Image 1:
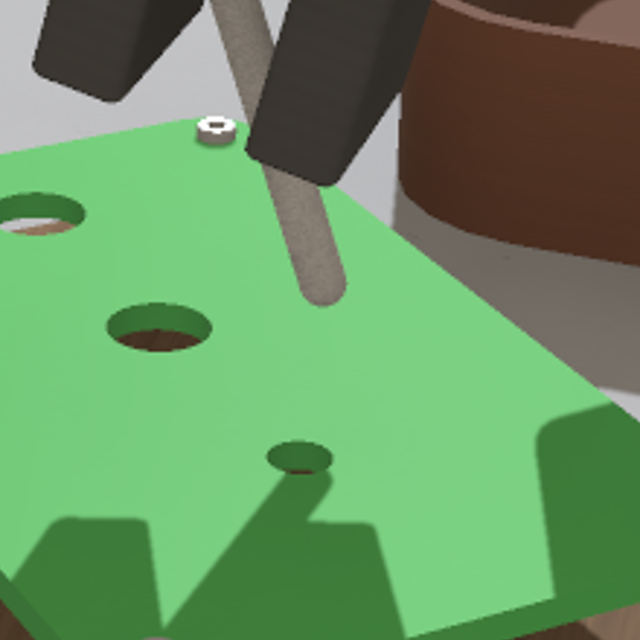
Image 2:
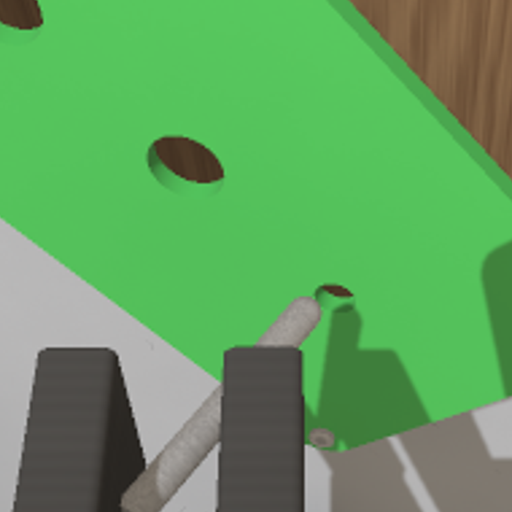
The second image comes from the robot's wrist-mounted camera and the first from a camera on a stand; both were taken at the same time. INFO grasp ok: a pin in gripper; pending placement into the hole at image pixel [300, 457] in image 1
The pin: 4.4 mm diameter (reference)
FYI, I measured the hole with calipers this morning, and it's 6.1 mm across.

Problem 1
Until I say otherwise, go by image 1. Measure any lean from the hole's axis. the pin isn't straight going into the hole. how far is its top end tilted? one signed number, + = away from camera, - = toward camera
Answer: +6°

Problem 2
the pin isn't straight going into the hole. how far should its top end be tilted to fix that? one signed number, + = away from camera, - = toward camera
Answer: -6°

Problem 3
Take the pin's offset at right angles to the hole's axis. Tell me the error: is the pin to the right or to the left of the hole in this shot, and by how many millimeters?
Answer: To the right, 2 millimeters

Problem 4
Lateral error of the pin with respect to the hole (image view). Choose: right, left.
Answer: Right

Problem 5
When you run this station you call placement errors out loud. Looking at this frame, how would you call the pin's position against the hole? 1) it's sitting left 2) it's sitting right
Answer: 2

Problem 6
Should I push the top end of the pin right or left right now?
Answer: Right

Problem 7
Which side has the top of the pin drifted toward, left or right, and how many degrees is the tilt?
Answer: Left, 18°

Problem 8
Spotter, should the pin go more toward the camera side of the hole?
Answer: Yes
